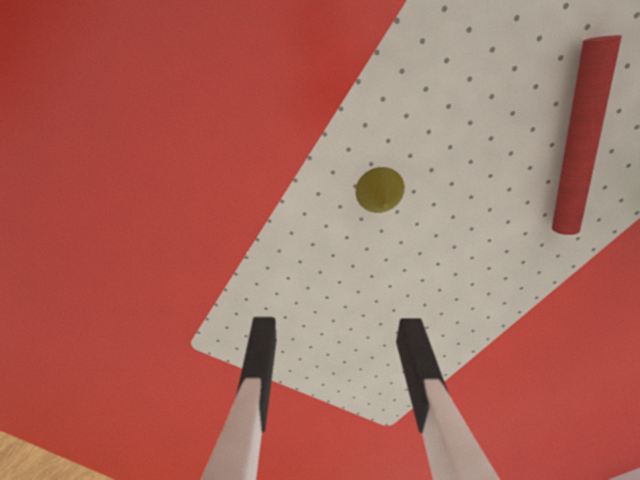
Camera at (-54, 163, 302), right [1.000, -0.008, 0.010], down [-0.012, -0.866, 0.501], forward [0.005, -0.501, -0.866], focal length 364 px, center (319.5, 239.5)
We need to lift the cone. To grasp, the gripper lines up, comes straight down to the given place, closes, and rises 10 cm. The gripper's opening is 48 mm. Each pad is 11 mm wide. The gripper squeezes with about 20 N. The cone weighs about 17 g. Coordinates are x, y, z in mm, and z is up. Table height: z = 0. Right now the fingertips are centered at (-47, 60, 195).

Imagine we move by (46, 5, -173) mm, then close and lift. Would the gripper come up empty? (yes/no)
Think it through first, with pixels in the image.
Open fingertips: (353, 169) and (413, 170)
Their height above the table: 22 mm
Way in: clear.
Between the pads: nothing. They close 13 mm to the side of it.
Answer: yes
